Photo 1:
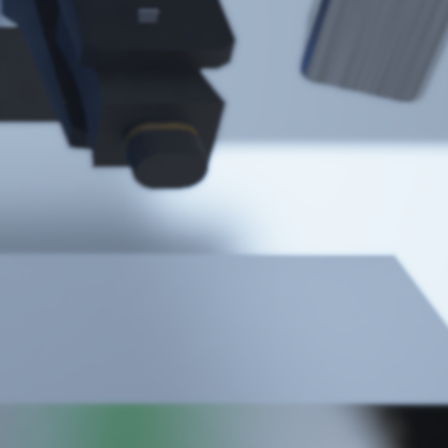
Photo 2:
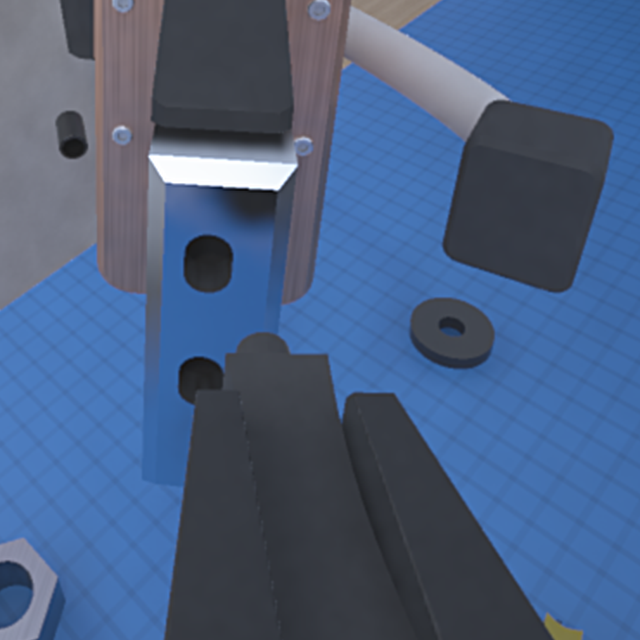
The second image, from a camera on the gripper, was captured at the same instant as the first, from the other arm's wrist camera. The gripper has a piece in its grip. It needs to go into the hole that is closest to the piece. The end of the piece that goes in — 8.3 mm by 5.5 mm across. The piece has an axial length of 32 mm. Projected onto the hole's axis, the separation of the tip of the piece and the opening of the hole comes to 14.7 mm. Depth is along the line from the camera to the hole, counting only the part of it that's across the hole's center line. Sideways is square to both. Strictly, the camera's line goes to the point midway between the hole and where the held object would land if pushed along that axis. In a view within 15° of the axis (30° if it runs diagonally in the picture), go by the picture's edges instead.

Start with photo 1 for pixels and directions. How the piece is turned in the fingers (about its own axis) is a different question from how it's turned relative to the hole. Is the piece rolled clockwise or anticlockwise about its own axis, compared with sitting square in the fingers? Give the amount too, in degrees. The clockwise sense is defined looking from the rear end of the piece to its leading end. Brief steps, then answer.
Across its leading end, its midline runs from (135, 172) to (208, 171)
Square in the fingers, that would run from (135, 172) to (208, 171)
So it's rolled about 0°
=> 0°

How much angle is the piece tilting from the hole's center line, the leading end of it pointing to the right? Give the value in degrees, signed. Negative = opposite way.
-2

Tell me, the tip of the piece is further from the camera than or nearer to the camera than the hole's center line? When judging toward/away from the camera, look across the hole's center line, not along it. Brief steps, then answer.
Photo 1: leading end at (172, 172), hole at (214, 316)
Photo 2: leading end at (260, 361), hole at (208, 264)
Let g be the gap along the axis, d the offset away from photo 1's camera, and s the offset to the right in photo 1
s ≈ 2.0 mm
In photo 1 it looks 14.6 mm out along the axis: 0.75 g - 0.66 d + 0.01 s = 14.6
In photo 2 it looks 5.6 mm across the axis (right is positive): -0.88 d + 0.47 s = 5.6
Solving: g = 14.8 mm, d = -5.3 mm
=> nearer

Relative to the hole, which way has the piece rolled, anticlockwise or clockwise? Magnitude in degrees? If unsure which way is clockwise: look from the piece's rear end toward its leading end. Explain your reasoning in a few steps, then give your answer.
Across its leading end, its midline runs from (135, 172) to (208, 171)
Matched to the hole, that would run from (135, 172) to (208, 171)
So it's rolled about 0°
=> 0°

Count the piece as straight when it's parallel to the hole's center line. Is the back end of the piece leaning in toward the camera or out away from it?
toward
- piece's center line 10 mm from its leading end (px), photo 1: (148, 112)
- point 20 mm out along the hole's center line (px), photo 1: (157, 185)
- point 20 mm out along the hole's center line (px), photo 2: (204, 389)
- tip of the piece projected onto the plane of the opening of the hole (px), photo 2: (255, 272)
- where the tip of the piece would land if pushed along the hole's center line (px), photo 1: (217, 270)

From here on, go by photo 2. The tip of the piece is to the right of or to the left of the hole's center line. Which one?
right

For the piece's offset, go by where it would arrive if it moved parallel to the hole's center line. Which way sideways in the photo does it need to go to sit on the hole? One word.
left

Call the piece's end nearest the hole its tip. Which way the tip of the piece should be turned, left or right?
It should be turned to the right.

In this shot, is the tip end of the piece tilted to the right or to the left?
It's tilted to the left.
